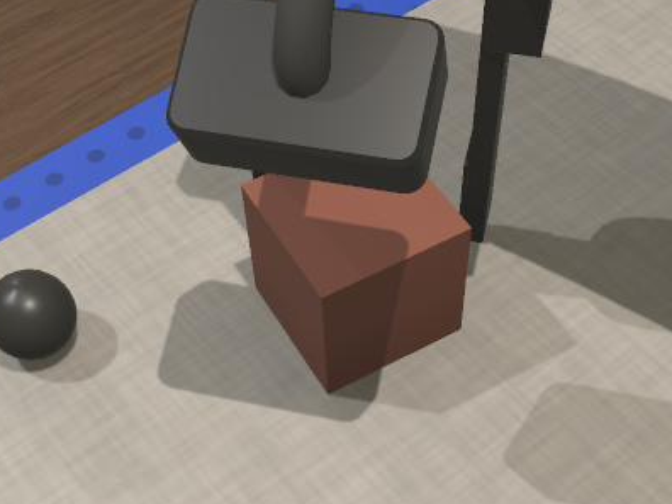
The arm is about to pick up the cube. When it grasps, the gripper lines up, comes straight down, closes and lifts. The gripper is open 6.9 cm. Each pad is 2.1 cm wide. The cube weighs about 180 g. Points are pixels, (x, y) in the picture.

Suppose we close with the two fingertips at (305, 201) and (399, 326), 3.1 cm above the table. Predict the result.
It's held firmly, and lifts cleanly.
